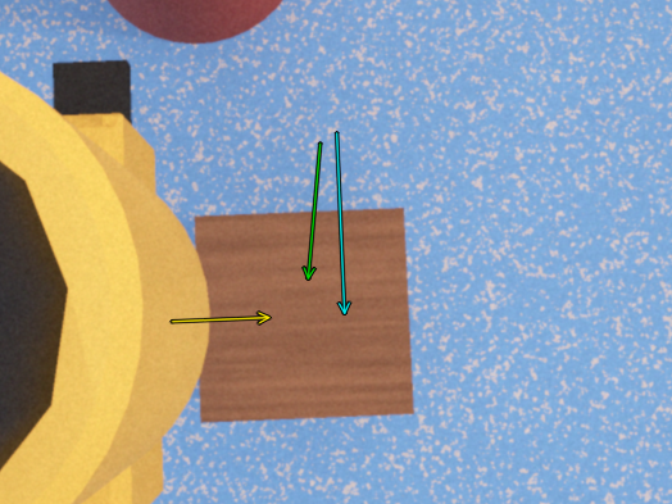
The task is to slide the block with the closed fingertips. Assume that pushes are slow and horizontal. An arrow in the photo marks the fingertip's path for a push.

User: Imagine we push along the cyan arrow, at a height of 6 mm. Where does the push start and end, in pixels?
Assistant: From [336, 132] to [344, 313]

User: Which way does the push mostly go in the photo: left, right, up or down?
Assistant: down

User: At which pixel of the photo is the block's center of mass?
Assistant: [304, 315]

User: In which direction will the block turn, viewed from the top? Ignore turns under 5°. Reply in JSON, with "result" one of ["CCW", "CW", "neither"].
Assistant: {"result": "CW"}
